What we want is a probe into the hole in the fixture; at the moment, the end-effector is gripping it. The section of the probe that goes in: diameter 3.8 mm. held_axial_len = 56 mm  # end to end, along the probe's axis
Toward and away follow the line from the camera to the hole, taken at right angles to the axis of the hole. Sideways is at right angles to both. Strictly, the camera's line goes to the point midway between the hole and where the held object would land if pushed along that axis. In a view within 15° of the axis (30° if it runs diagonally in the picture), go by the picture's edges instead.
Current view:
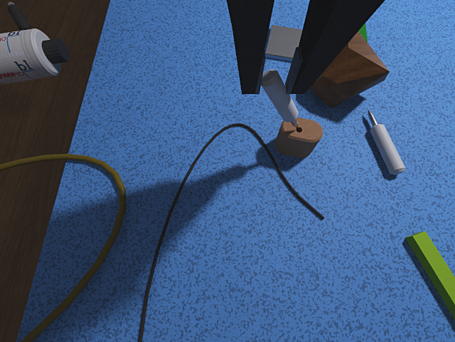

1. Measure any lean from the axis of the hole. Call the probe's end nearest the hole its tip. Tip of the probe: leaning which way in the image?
Right
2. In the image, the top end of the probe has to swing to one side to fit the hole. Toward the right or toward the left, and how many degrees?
Toward the right, 25°
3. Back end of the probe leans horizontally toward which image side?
Left
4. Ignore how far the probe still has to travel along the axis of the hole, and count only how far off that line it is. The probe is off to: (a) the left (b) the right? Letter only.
a
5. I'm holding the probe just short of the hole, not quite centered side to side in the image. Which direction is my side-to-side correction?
Rightward.
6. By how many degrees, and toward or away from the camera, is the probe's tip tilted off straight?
16 degrees, away from the camera.
